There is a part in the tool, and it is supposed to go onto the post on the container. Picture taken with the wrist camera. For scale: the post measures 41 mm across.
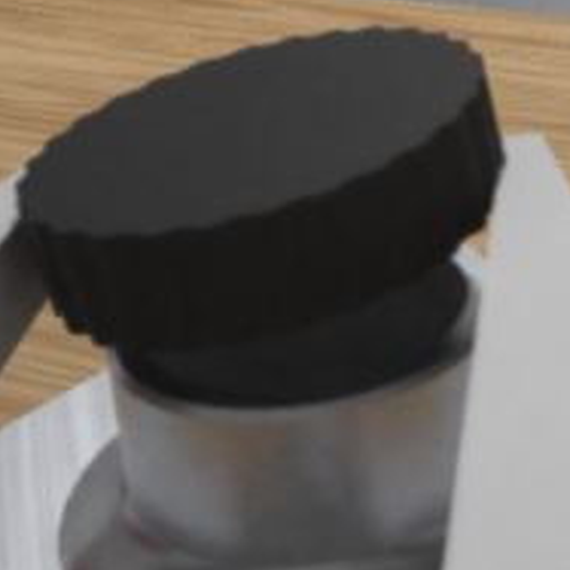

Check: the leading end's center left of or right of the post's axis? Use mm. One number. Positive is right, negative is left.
-1.3

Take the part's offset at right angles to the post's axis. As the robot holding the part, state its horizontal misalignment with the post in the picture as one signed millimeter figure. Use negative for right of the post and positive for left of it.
+1.3 mm

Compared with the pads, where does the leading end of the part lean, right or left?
Right

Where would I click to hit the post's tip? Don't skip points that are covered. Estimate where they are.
(309, 304)

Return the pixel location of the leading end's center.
(286, 222)

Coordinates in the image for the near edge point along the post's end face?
(321, 403)

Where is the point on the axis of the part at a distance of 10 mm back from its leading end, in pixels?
(260, 134)

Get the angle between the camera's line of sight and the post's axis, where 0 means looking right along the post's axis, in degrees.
62°

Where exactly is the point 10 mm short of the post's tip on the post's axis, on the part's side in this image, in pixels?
(299, 217)

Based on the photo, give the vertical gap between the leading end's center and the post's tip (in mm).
9.7 mm

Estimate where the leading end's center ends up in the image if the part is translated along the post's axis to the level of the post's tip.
(296, 306)

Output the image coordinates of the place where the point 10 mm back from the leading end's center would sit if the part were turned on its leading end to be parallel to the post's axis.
(275, 132)

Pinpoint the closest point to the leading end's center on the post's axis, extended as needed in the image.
(299, 220)
